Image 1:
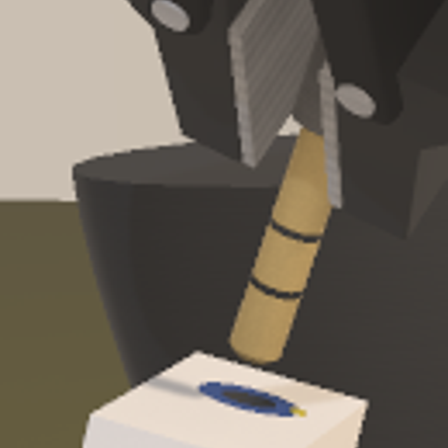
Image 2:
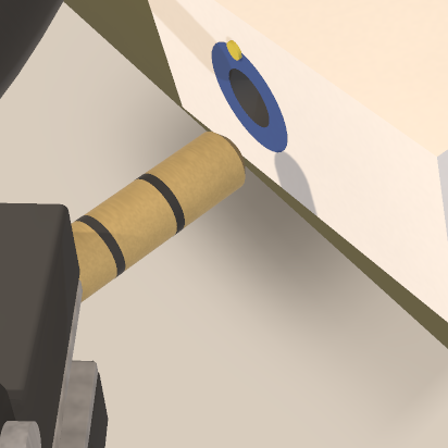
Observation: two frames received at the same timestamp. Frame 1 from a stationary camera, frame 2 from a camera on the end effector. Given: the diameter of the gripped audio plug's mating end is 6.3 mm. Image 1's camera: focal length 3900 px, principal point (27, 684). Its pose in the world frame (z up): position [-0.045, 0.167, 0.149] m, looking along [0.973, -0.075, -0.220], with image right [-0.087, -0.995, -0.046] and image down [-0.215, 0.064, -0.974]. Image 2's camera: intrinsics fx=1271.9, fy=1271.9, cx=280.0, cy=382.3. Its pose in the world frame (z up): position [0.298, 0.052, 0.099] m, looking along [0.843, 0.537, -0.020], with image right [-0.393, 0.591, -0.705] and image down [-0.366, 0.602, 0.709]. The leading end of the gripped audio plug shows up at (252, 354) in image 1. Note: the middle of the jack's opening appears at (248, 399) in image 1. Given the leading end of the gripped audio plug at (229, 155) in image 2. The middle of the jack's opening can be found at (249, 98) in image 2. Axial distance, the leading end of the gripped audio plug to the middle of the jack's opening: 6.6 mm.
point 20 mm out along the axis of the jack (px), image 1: (288, 238)
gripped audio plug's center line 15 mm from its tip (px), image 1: (291, 241)
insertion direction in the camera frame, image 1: [-0.22, 0.93, 0.29]
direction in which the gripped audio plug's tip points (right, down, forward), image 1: [-0.27, 0.84, 0.47]
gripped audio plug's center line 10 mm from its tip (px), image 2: (153, 208)
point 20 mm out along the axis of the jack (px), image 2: (87, 202)
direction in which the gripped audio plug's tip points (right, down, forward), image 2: [0.69, -0.58, 0.43]
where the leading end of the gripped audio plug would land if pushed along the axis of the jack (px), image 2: (281, 120)
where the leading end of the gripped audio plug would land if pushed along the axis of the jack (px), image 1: (239, 407)

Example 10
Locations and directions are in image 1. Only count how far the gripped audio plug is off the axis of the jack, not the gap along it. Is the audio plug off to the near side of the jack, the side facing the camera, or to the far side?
near

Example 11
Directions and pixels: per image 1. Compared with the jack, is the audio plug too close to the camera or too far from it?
Too close

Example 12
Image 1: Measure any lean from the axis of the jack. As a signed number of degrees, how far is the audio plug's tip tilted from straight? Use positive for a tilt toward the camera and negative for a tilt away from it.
-11°

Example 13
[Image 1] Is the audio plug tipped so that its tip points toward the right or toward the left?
Its tip points toward the left.

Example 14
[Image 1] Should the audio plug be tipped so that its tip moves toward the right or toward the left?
Its tip should move toward the right.
